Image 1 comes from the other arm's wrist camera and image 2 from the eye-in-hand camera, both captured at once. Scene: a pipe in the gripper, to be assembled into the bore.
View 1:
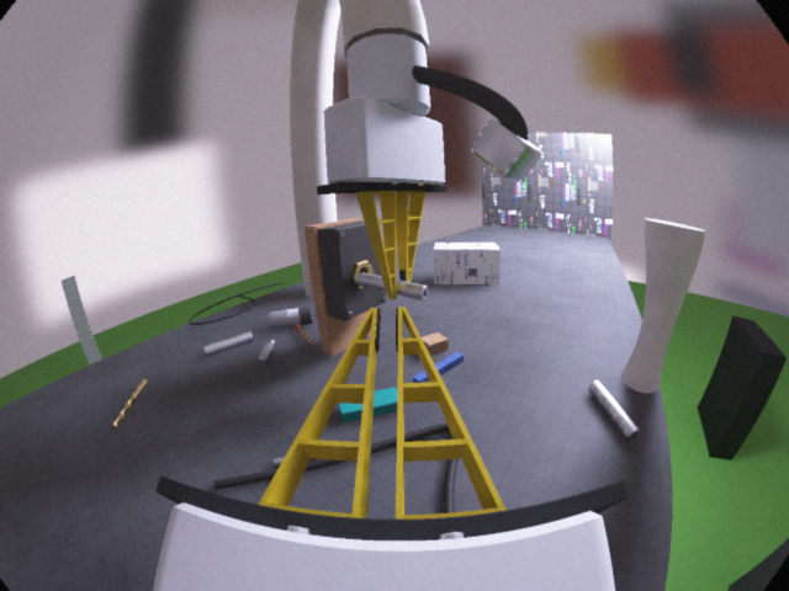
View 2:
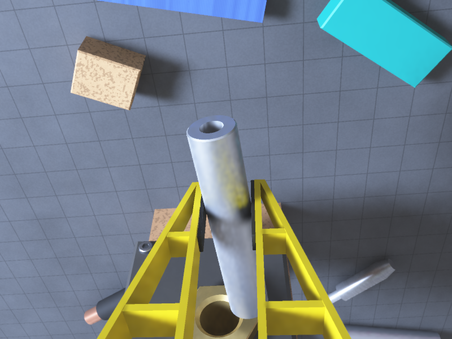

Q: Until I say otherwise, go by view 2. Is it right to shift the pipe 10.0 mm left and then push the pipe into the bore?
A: Not yet. Swing the pipe's rear end 4.8 degrees right and 4.8 degrees toward the camera, pivoting on its leading end. Then make that move, and guide it straight in.
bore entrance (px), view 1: x=364, y=274
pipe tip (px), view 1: x=360, y=279
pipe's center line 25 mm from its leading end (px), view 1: x=383, y=284
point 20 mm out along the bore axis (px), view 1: x=380, y=277
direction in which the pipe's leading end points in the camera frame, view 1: [-0.83, -0.21, 0.52]
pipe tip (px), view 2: x=249, y=302
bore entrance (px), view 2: x=219, y=315
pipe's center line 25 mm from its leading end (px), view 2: x=236, y=245
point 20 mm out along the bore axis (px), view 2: x=213, y=276
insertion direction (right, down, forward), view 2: [0.08, 0.78, 0.62]
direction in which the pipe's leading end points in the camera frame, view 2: [0.17, 0.81, 0.56]
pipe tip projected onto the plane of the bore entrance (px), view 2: x=249, y=311
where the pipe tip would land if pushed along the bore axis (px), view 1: x=356, y=278
